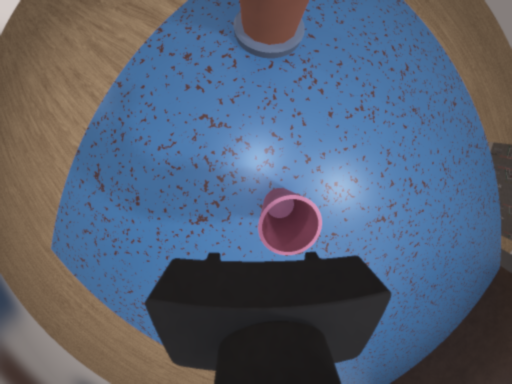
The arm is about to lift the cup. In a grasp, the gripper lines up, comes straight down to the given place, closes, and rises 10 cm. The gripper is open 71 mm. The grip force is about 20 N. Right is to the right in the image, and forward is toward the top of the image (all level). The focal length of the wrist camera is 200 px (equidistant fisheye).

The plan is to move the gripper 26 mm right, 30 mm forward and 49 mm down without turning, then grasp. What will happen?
It's held firmly, and lifts cleanly.

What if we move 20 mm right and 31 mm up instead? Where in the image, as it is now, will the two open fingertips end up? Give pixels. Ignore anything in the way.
(243, 280) and (339, 274)

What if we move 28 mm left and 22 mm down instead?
(195, 244) and (270, 245)
